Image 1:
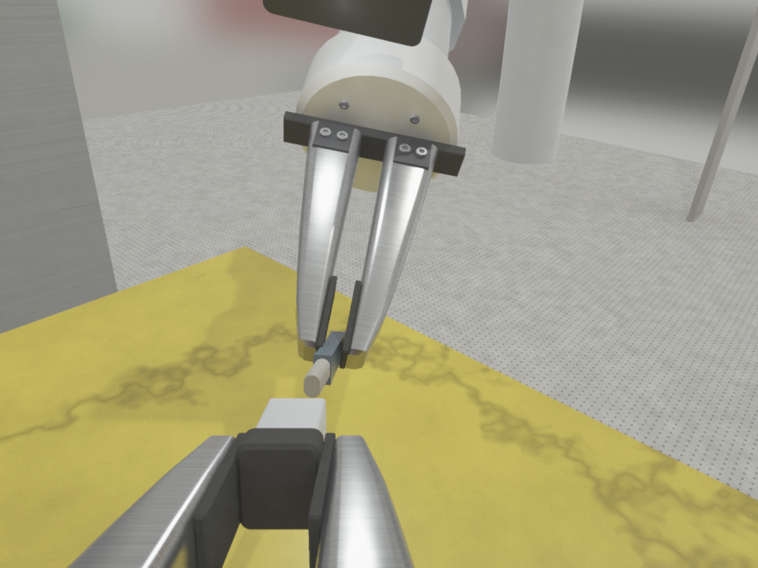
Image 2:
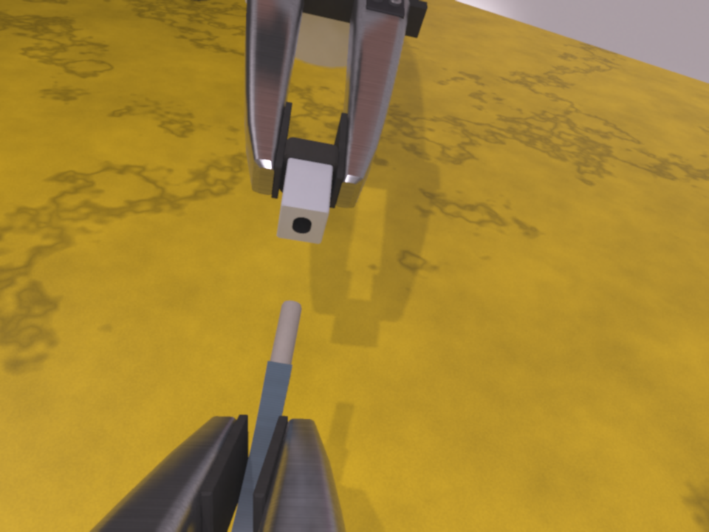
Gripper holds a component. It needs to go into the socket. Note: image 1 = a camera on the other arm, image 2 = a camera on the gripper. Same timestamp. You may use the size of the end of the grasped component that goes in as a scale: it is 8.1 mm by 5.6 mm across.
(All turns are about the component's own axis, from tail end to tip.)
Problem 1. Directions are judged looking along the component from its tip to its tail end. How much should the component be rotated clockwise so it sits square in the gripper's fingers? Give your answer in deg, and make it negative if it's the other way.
8
